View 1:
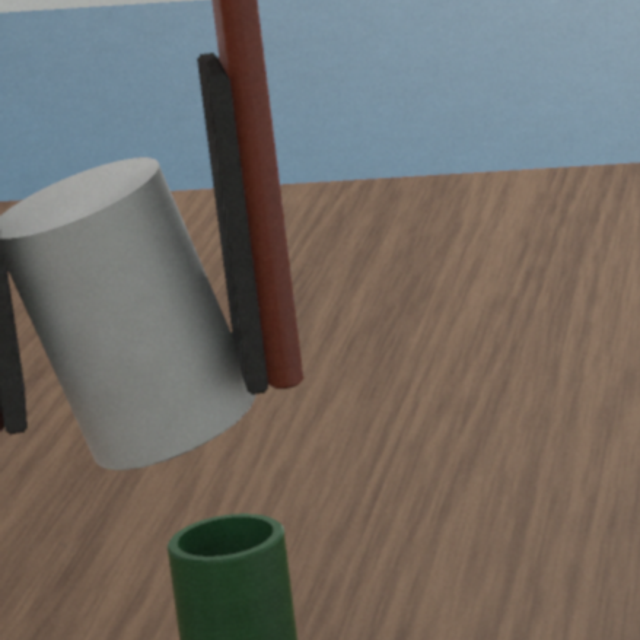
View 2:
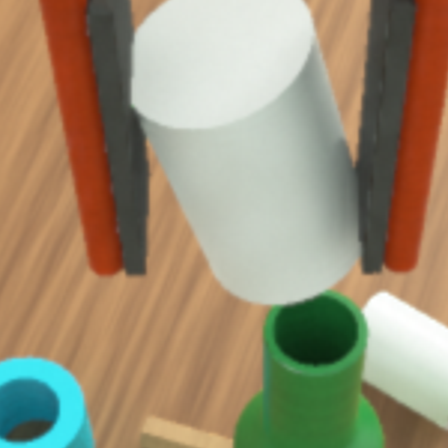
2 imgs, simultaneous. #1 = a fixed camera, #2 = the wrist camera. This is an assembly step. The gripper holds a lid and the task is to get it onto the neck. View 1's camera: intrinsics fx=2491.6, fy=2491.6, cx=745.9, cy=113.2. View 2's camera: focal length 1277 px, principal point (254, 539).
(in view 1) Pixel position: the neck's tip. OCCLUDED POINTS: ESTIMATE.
(225, 536)

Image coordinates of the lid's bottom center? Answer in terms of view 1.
(176, 426)

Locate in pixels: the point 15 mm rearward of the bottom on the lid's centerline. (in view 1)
(118, 294)

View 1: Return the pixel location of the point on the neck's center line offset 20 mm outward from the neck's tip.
(201, 348)

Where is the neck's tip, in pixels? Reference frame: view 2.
(315, 329)

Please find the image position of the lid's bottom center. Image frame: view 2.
(288, 237)

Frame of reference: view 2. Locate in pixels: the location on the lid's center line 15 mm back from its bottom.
(249, 137)

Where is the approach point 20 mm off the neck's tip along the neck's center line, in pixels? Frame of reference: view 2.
(323, 210)

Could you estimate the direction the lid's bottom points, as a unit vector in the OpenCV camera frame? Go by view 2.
[0.26, 0.41, 0.87]

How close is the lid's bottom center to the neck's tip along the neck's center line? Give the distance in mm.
10.9 mm

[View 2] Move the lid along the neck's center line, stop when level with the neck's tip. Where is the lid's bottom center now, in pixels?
(286, 299)

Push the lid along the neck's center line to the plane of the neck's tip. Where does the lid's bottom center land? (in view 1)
(190, 526)

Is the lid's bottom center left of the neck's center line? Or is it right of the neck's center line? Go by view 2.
left

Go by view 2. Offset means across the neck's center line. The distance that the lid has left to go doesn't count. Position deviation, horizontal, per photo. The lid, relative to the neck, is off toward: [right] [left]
Left

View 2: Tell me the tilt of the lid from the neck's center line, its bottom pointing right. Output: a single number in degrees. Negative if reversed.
15

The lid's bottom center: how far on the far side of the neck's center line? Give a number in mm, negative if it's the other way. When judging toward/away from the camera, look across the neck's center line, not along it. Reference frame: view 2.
3.8

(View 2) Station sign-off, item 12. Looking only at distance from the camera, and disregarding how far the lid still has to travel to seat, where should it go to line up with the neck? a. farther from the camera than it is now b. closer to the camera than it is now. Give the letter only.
b
